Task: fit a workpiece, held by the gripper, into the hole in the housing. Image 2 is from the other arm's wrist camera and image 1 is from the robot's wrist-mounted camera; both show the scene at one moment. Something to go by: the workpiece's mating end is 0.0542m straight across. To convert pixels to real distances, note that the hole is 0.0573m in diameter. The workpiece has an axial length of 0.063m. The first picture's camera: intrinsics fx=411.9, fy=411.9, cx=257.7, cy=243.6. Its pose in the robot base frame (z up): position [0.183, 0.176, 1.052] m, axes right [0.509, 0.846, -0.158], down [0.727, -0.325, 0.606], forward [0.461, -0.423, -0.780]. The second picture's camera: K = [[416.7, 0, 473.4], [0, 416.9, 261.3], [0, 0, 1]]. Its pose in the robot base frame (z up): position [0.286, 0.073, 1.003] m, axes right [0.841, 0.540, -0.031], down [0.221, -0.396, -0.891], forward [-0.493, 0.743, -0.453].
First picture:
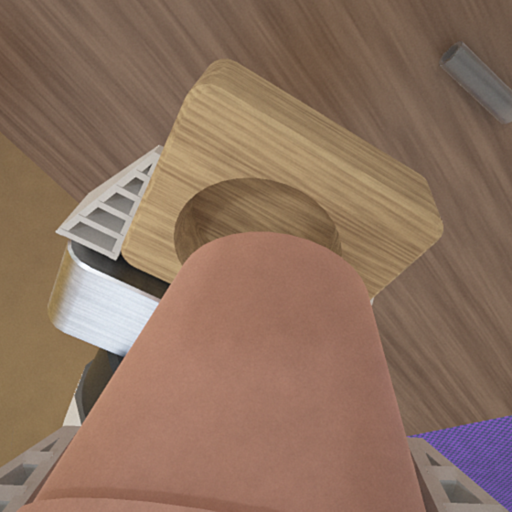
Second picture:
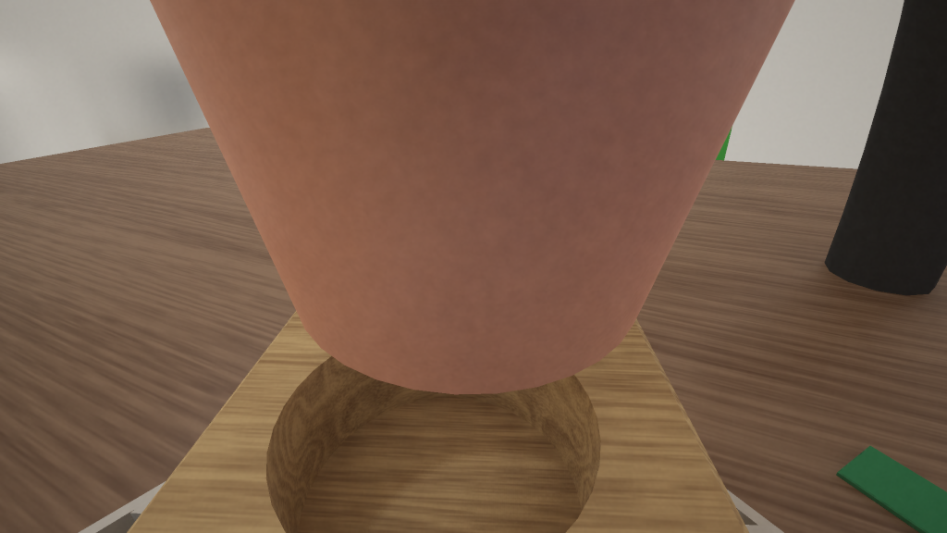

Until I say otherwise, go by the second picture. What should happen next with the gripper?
Tilt the workpiece's tail end 4° farther from the camera, pivoting on its leading end. Move the workpiece 6 mm left and 6 mm closer to the camera. Then push it straight in.
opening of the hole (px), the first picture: [255, 251]
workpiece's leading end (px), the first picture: [270, 304]
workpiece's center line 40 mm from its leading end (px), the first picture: [247, 449]
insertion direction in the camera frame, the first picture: [0.13, -0.62, 0.77]
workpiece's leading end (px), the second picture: [468, 266]
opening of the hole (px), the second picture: [438, 411]
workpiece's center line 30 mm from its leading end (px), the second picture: [470, 70]
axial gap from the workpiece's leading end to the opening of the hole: 26 mm
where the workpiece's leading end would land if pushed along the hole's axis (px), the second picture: [469, 386]
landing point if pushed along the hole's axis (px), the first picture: [279, 246]
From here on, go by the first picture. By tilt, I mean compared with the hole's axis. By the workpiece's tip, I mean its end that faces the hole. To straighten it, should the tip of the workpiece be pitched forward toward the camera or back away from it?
The tip should be pitched back away from the camera.
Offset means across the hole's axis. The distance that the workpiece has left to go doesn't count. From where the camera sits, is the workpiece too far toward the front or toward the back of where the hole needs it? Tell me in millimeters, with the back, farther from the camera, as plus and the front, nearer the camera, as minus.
-4 mm
